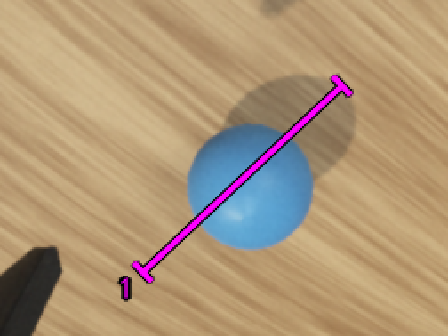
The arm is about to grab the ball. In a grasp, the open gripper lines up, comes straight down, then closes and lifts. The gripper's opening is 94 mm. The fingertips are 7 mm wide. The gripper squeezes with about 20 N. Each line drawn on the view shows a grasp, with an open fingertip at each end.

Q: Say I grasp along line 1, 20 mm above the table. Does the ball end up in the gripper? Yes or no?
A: Yes
